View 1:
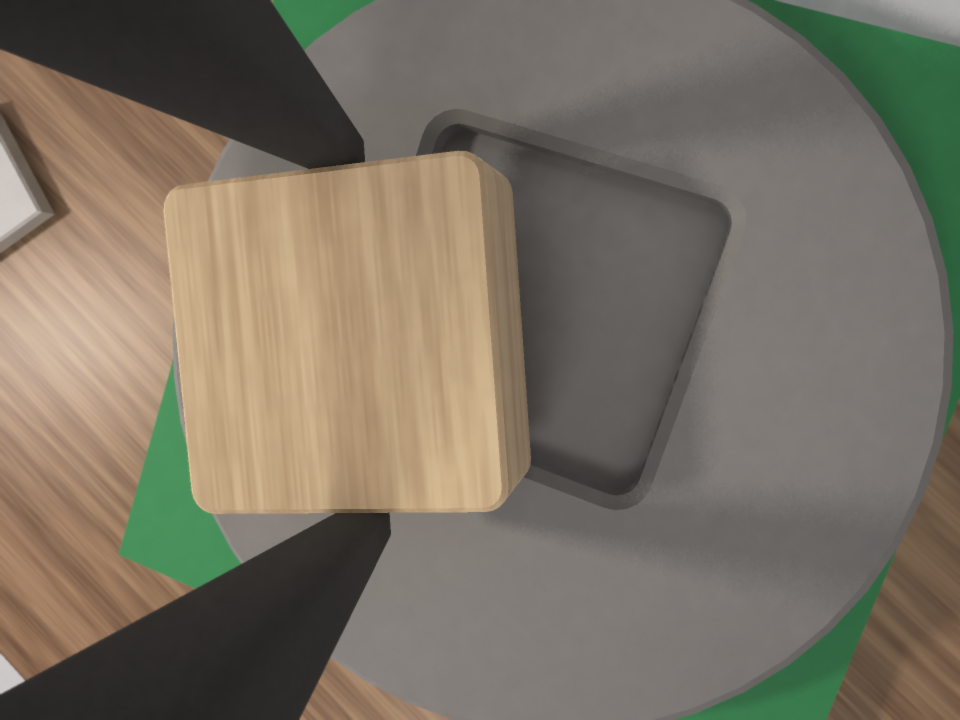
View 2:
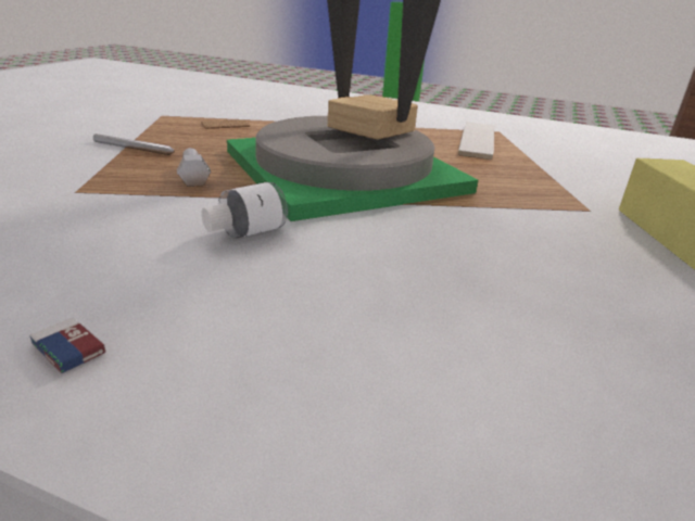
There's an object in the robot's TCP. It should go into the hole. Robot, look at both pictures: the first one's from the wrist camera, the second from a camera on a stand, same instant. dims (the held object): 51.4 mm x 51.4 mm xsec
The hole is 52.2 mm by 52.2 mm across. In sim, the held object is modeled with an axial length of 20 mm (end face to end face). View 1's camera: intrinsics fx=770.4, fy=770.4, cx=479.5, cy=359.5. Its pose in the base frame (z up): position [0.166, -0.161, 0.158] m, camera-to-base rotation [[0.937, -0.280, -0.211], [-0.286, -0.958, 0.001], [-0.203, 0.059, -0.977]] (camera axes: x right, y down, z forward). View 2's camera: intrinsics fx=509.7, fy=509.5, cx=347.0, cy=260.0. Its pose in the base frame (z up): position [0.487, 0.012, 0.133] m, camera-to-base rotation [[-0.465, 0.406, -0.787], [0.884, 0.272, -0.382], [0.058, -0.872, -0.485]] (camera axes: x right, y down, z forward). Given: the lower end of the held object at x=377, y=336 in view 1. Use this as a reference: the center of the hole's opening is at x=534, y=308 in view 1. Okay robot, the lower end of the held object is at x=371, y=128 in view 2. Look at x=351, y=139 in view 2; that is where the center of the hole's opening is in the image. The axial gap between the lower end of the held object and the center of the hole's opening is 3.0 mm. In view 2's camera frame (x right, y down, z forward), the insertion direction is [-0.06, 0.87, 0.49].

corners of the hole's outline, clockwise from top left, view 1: x=440, y=114, x=741, y=204, x=631, y=505, x=351, y=400
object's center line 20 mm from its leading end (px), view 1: x=328, y=343
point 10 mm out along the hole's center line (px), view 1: x=526, y=307
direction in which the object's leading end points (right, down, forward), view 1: [0.23, -0.09, 0.97]
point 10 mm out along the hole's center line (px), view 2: x=352, y=126
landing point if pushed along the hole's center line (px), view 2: x=371, y=132
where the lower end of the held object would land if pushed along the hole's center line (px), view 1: x=382, y=335
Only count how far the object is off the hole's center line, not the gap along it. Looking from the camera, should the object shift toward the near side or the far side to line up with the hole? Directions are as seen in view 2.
Near side
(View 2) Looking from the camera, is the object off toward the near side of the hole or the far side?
Far side
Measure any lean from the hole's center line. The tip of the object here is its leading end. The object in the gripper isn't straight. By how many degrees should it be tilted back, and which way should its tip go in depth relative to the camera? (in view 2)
2°, tip away from the camera
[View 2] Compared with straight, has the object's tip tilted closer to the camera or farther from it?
Closer to the camera.
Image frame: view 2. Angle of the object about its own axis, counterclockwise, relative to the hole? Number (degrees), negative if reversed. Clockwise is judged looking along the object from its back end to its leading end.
+22
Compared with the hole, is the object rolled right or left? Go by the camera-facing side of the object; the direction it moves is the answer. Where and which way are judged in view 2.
right
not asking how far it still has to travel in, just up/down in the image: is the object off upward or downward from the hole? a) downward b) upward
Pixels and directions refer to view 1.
a
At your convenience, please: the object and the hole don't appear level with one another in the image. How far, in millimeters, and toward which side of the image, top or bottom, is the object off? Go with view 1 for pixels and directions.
Toward the bottom, 4.8 mm
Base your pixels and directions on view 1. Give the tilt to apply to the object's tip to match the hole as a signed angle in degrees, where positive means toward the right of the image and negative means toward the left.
-2°
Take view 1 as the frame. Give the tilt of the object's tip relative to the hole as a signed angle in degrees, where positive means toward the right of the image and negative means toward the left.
+2°
